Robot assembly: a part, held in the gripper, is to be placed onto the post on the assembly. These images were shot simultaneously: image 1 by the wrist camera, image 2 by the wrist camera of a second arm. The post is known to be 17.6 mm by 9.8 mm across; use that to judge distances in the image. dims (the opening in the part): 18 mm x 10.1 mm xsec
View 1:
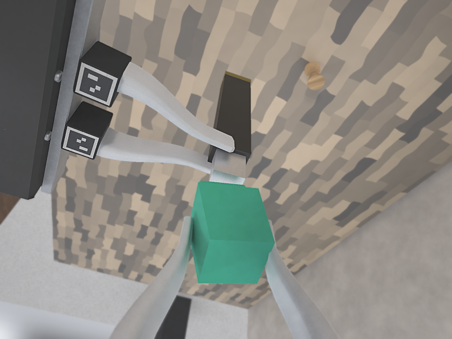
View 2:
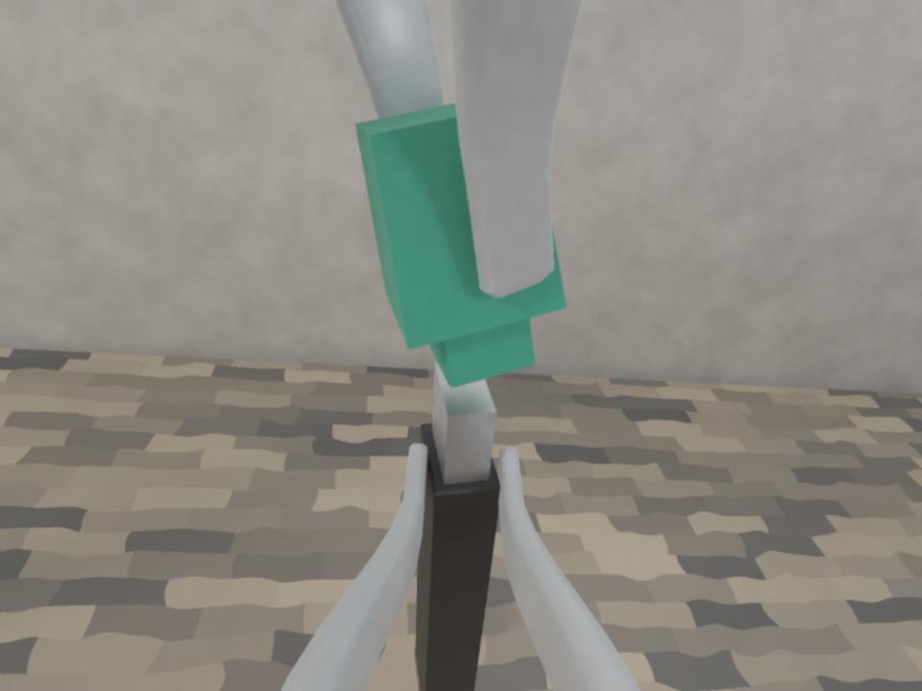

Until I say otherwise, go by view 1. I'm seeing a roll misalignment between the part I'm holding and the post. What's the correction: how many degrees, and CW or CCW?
4° CW
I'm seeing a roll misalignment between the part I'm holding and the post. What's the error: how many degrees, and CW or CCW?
4° CCW
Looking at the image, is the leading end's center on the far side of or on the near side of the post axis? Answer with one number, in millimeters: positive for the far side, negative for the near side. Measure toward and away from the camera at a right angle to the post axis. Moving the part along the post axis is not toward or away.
1
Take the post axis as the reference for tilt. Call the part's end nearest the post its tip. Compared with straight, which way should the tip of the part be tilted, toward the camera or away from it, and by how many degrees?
Toward the camera, 9°
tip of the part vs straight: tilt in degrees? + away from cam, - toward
+9°
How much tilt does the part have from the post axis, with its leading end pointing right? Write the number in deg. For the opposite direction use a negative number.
-12
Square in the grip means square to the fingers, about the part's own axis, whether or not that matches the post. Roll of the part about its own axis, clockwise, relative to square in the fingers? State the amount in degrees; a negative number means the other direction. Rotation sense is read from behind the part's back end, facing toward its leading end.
11
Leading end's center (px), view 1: (219, 195)
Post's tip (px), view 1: (226, 180)
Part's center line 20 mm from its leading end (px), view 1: (225, 222)
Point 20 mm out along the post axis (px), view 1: (224, 208)
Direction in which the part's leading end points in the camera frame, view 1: [-0.16, -0.53, 0.83]
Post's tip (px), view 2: (464, 386)
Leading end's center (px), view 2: (476, 349)
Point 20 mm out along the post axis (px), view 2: (470, 303)
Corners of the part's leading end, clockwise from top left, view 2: (424, 336), (497, 317), (537, 365), (450, 389)
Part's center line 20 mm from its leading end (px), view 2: (458, 251)
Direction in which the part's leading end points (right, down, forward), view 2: [0.17, 0.88, 0.44]
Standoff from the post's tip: 11 mm
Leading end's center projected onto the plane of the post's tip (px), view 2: (472, 394)
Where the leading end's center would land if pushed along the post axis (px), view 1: (221, 180)
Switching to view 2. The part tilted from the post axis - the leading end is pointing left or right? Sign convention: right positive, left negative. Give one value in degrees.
13
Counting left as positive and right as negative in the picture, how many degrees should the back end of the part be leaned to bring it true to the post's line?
-13°
